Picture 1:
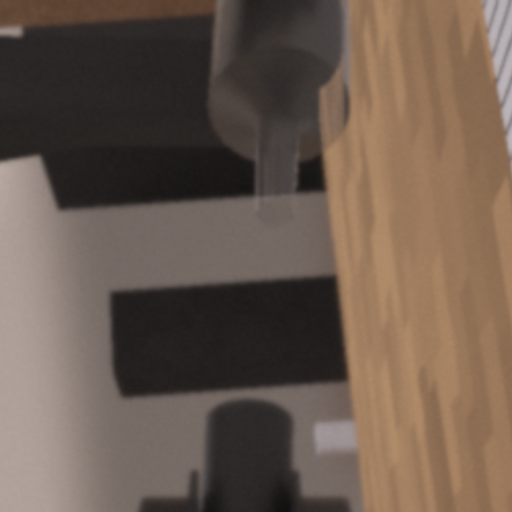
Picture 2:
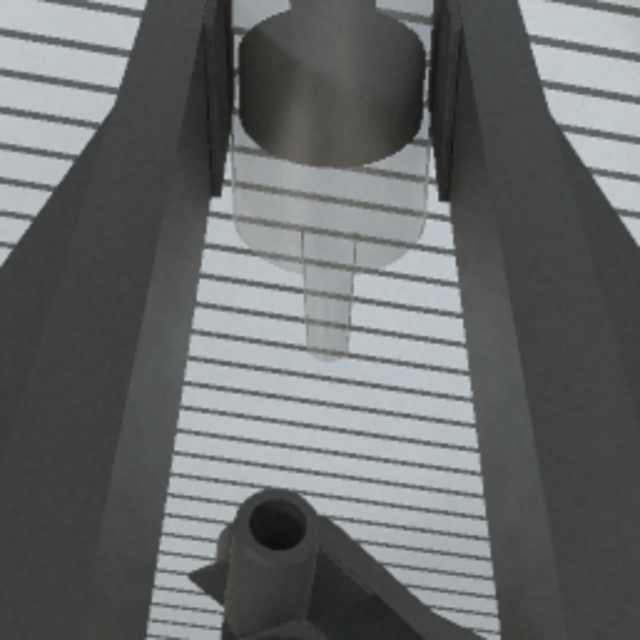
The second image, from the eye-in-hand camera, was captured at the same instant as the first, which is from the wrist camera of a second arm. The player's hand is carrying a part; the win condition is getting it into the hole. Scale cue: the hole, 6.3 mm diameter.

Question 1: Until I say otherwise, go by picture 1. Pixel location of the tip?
[275, 213]
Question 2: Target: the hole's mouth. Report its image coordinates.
[249, 417]
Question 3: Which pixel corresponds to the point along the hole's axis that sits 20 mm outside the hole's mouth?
[255, 262]
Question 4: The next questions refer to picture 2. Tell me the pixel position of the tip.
[327, 346]
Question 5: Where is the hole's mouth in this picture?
[278, 524]
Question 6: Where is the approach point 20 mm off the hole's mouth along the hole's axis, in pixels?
[296, 396]
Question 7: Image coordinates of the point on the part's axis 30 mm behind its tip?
[331, 93]
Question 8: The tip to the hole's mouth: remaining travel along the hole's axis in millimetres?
25 mm
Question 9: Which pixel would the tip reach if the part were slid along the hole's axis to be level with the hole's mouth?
[301, 508]
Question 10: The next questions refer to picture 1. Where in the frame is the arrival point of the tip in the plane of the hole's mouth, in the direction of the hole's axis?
[270, 407]
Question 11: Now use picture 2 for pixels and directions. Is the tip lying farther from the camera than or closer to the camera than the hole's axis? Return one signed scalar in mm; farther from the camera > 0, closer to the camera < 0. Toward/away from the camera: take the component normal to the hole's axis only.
2
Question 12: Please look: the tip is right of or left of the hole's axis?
Right
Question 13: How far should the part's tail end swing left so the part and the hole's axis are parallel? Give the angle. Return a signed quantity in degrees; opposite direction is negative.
-6
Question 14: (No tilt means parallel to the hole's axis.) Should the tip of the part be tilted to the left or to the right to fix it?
The tip should be tilted to the left.
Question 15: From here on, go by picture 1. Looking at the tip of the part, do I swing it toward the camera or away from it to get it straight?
Away
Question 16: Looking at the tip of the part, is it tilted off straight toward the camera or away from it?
Toward
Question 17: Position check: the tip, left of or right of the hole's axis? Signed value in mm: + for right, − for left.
2
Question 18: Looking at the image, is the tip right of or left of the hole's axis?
Right
